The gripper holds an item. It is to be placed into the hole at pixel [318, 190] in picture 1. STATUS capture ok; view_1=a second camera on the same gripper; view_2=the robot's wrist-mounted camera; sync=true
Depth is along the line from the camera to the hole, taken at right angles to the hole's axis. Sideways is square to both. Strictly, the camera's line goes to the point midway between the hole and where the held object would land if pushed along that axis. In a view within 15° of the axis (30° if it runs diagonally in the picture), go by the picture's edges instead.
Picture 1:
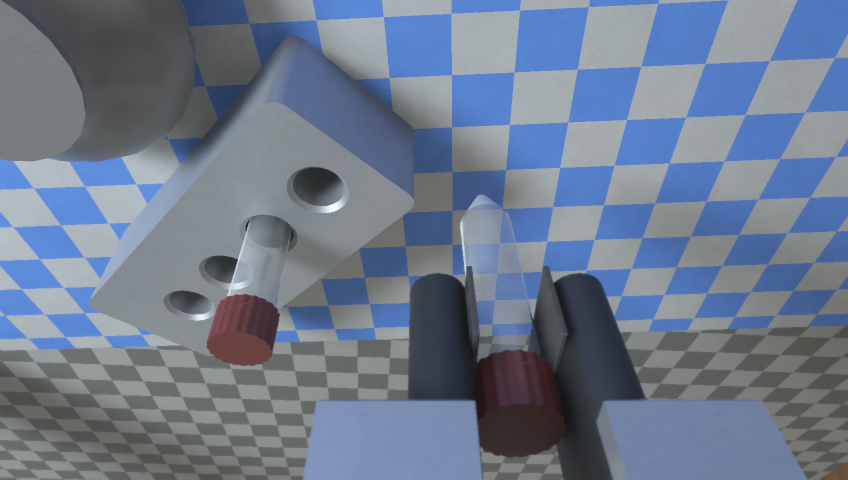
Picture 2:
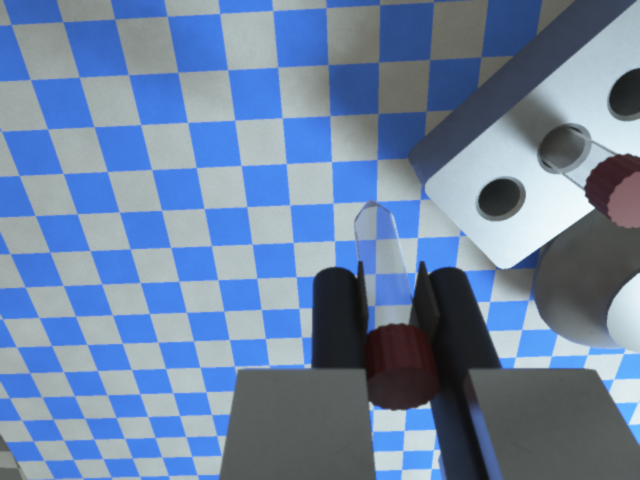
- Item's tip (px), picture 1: (481, 199)
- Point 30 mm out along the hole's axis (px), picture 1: (299, 290)
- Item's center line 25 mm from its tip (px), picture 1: (492, 269)
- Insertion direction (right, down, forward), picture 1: [0.00, -0.73, 0.69]
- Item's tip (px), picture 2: (370, 203)
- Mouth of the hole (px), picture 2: (500, 199)
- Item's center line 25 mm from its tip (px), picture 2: (380, 259)
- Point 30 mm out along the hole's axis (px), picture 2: (545, 250)
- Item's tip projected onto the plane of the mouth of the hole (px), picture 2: (369, 199)
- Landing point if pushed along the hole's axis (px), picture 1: (480, 190)

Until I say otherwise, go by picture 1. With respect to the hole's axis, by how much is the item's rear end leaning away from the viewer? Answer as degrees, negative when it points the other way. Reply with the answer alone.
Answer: -9

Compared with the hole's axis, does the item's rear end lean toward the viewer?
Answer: Yes

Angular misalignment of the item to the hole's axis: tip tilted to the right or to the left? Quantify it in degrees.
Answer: 1° right

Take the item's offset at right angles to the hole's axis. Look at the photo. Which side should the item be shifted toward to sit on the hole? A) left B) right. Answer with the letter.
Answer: A

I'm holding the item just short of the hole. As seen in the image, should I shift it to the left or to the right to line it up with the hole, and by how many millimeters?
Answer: To the left, 38.7 mm

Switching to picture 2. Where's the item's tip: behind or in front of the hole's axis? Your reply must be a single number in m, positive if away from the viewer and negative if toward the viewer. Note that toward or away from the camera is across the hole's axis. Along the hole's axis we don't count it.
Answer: -0.0208

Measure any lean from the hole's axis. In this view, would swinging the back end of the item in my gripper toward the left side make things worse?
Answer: Yes

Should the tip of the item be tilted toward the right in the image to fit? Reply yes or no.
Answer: no
